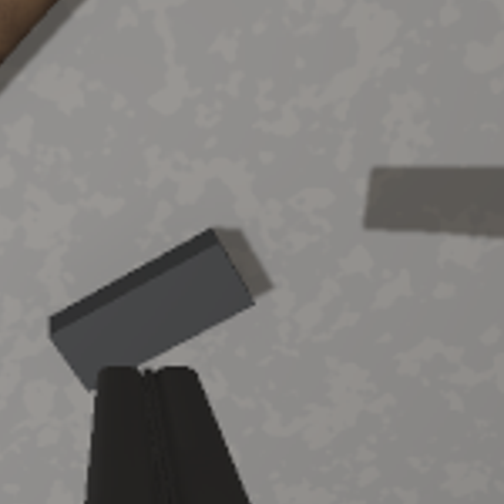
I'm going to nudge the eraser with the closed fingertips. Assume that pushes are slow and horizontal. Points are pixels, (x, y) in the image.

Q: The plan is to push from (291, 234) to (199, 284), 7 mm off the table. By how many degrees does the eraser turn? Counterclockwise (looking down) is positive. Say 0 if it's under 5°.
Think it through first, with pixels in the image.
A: In the image, it goes mostly left.
The center of mass is at (149, 310).
The push's line passes through the center of mass.
Pushing left, through the center of mass, slides it with almost no turn.
Answer: 0
